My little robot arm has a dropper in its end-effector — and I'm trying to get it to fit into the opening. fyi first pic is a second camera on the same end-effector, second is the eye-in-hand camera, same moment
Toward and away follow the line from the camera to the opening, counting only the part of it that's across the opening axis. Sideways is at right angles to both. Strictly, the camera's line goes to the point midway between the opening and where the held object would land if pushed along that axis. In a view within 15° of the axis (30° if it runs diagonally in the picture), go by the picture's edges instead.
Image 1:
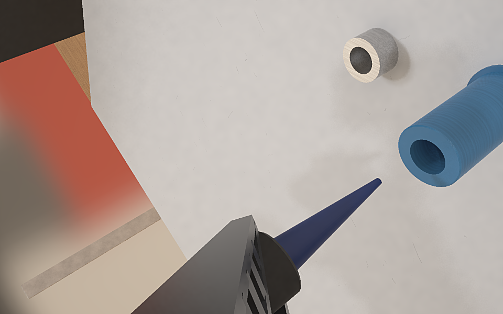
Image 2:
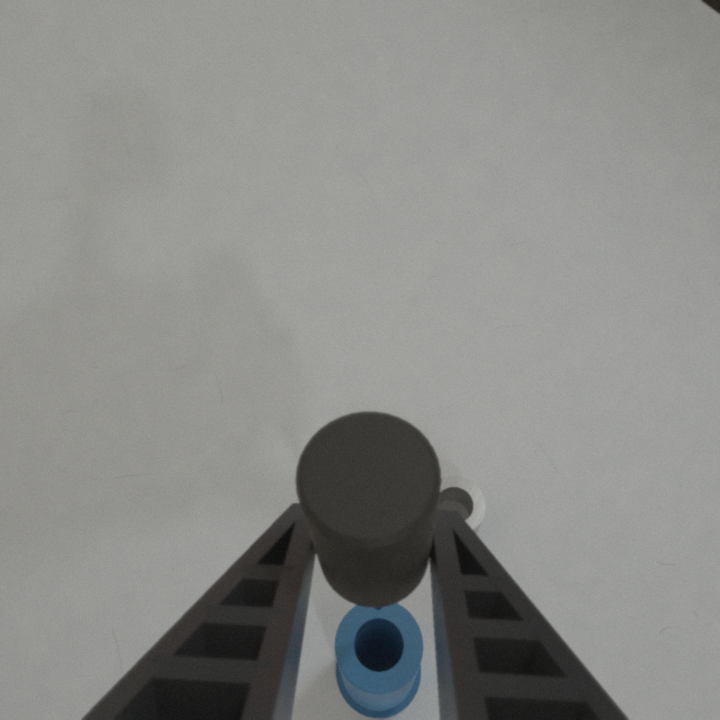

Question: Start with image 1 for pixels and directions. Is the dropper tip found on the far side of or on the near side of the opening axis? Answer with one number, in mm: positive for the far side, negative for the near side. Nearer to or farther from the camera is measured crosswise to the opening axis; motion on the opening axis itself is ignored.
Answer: 5.1

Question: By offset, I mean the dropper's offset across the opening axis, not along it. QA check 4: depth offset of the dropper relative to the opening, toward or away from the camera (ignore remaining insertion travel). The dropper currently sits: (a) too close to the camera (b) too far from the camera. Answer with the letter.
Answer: b

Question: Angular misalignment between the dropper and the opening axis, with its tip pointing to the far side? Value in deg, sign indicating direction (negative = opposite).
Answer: -0.6

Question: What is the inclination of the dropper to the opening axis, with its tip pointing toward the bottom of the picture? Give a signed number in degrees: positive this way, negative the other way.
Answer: -1.0
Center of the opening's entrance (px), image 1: [427, 157]
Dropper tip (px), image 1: [378, 181]
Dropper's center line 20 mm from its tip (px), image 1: [336, 214]
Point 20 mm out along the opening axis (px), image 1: [387, 187]
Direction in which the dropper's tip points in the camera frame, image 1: [0.77, -0.49, 0.41]
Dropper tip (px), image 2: [378, 605]
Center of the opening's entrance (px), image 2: [378, 644]
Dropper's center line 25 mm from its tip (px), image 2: [376, 578]
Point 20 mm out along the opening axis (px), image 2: [379, 629]
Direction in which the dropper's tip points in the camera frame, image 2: [0.04, 0.54, 0.84]
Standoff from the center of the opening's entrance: 17.2 mm
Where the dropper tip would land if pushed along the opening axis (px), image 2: [378, 620]
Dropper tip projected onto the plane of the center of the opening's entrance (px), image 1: [412, 156]
